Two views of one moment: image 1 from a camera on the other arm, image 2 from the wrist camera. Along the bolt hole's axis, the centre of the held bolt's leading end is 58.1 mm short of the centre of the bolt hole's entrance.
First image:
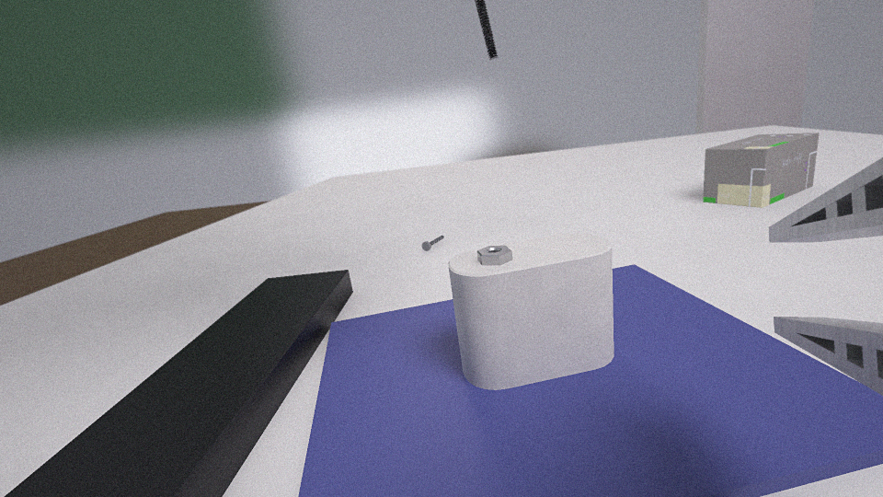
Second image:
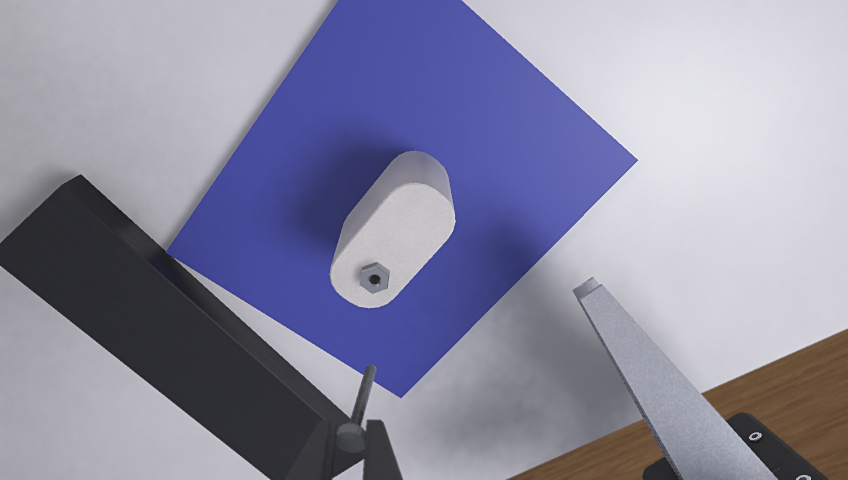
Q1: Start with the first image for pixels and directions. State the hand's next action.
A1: Swing the held bolt's tail end 9° right, pivoting on its leading end. Shift the held bolt 5.7 mm left and 2.5 mm to the near side. Then push it straight in.
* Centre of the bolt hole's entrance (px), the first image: (493, 250)
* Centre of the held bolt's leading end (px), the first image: (493, 58)
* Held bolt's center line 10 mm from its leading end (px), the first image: (485, 22)
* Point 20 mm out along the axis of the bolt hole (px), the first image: (487, 190)
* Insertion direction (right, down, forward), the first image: [0.13, 0.95, 0.29]
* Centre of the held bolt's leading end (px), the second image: (371, 368)
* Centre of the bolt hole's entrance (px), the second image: (374, 280)
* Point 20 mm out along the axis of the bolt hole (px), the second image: (370, 309)
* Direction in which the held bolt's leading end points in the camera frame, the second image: [0.11, -0.49, 0.86]
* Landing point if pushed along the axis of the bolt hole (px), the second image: (382, 267)
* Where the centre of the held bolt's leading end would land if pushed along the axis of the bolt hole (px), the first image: (511, 246)
